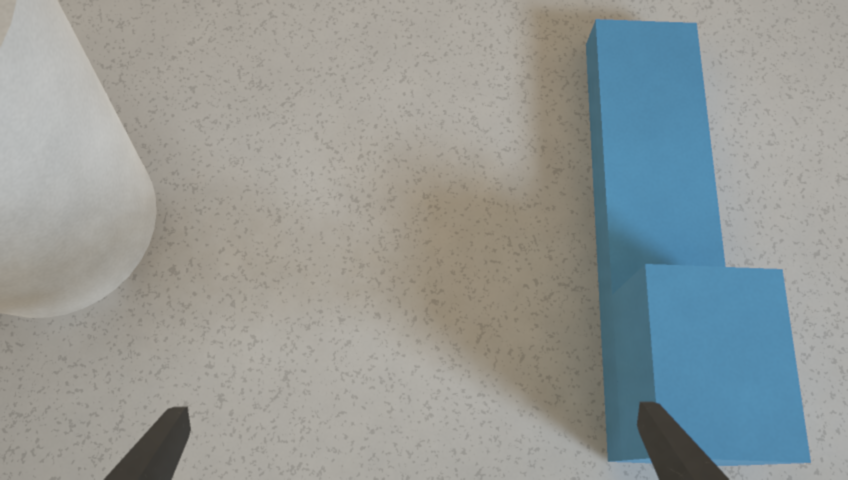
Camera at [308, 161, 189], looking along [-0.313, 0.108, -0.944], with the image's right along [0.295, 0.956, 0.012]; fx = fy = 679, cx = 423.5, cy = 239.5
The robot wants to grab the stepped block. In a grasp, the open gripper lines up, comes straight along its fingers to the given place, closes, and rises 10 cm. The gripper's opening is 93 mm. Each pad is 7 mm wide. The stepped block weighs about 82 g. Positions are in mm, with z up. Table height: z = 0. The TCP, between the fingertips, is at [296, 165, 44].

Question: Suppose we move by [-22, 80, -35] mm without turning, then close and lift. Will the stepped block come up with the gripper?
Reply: Yes

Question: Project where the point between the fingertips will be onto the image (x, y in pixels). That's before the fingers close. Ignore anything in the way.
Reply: [666, 260]

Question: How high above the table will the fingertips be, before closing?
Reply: 9 mm
